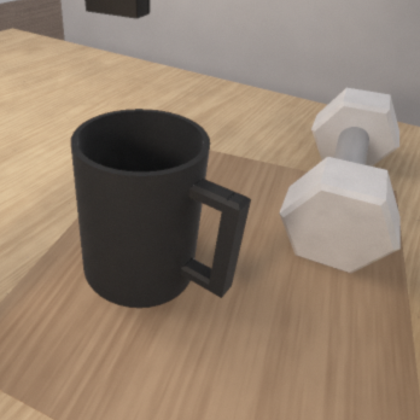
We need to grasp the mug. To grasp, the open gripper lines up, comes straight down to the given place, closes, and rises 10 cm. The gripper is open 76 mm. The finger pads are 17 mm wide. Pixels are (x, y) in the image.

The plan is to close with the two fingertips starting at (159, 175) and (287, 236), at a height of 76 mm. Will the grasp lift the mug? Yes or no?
Yes
